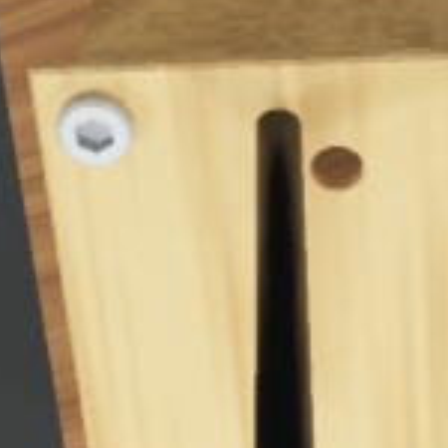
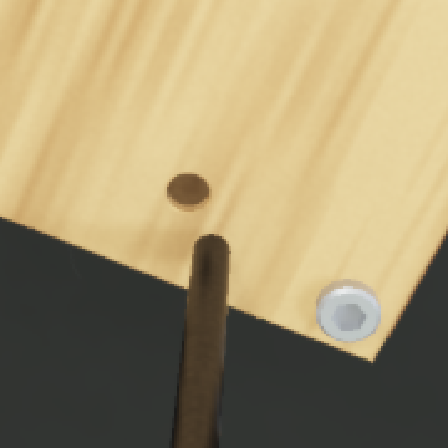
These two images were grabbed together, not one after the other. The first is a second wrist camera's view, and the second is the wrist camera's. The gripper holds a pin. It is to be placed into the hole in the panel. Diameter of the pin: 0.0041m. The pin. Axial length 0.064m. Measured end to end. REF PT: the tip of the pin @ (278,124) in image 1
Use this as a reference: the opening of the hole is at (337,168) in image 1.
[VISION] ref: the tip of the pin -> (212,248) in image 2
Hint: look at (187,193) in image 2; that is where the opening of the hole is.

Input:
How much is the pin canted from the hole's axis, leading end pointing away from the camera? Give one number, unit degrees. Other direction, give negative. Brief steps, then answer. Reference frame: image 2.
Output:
If it were straight, the pin would be seen about 31° from end-on
It's seen about 29° from end-on
Its back end leans 31 - 29 = 2° toward the camera, so its leading end points away from the camera
Answer: 2

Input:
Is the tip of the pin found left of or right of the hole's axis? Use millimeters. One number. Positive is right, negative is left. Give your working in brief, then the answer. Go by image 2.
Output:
Leading end at (212,248), hole at (187,193)
Gap along the axis ≈ 0.2 mm
Pushed straight in, it lands at (212,247)
Its miss has a component of 26.8 px right
Scale that way ≈ 9.45 px/mm
Offset = 26.8 / 9.45 = 2.8 mm
Answer: 2.8

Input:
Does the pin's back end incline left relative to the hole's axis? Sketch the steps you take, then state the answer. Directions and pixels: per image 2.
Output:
Leading end at (212,248)
30 mm back along its center line: (197,416)
If it were straight, that would be at (205,426)
The difference has a component of 9.2 px left
At about 11.57 px/mm, that's 9.2 / 11.57 = 0.8 mm
Its back end leans asin(0.8 / 30) = 2° that way, so its leading end points right
Answer: Yes

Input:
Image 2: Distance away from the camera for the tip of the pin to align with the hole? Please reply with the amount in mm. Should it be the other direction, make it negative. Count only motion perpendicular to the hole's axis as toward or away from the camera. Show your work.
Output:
Image 2: leading end at (212,248), hole at (187,193)
Image 1: leading end at (278,124), hole at (337,168)
Let g be the gap along the axis, d the offset away from image 2's camera, and s the offset to the right in image 2
s ≈ 2.8 mm
In image 2 it looks 5.6 mm out along the axis: 0.48 g + 0.88 d - 0.02 s = 5.6
In image 1 it looks -3.8 mm out along the axis: 0.58 g - 0.76 d + 0.31 s = -3.8
Solving: g = 0.2 mm, d = 6.3 mm
Answer: -6.3
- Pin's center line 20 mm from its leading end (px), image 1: (281,274)
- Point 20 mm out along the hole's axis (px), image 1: (338,319)
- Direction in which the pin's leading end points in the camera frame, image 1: [0.06, -0.48, 0.88]
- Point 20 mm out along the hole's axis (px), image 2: (180,297)
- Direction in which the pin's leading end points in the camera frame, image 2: [0.15, -0.32, 0.93]
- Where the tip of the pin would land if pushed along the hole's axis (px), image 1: (278,122)
